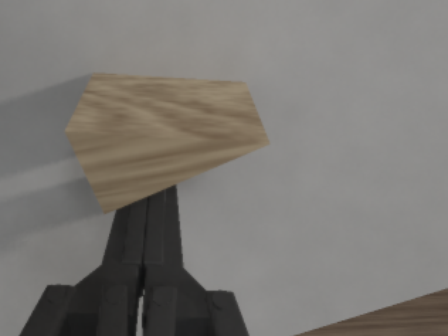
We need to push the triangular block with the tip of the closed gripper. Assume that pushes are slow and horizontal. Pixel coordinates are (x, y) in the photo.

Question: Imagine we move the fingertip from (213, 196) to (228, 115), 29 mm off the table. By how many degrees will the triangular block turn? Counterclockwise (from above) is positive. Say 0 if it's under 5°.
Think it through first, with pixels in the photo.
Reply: In the photo, it goes mostly up.
The center of mass is at (148, 129). Projected to the push's height, it's at (145, 152).
The push's line passes right of the center of mass.
Pushing up, right of the center of mass, turns it counterclockwise.
Answer: 39
